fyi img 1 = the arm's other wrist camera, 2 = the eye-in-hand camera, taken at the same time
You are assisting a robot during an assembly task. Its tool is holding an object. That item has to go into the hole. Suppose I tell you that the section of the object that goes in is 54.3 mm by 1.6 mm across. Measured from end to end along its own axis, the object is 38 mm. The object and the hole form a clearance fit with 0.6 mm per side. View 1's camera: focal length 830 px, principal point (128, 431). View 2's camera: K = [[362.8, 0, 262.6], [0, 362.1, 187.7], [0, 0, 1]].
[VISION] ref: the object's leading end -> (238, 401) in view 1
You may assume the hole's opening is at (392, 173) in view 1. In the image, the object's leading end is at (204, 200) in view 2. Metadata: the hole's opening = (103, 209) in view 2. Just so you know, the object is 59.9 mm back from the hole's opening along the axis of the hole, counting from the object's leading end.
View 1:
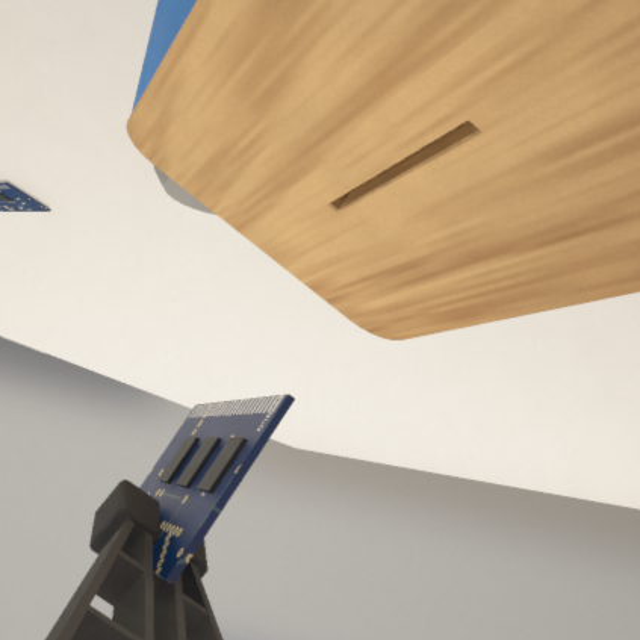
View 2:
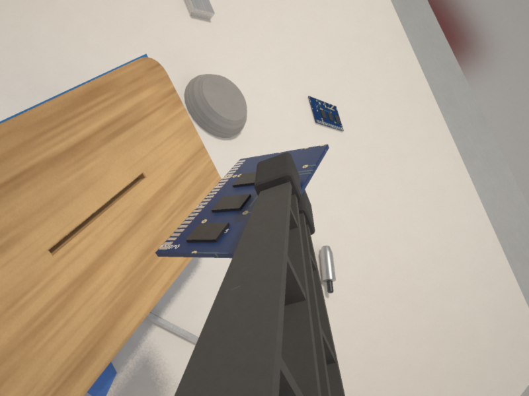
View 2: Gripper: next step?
It's lined up and straight, so slide it straight in.
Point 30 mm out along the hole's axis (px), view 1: (317, 285)
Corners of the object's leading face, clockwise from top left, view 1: (196, 403), (287, 393), (294, 398), (202, 407)
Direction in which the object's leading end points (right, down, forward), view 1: [0.56, -0.82, 0.12]
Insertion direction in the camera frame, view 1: [0.56, -0.82, 0.12]
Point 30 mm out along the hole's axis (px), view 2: (148, 205)
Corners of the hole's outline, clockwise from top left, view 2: (49, 250), (143, 173), (145, 177), (53, 255)
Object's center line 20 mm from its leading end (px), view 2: (251, 196)
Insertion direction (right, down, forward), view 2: [-0.83, 0.09, 0.55]
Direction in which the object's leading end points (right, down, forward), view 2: [-0.83, 0.09, 0.55]
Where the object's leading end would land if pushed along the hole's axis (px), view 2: (103, 210)
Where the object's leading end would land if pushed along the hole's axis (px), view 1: (391, 172)

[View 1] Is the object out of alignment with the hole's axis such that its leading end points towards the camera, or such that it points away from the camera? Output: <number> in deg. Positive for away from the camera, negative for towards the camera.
0.0
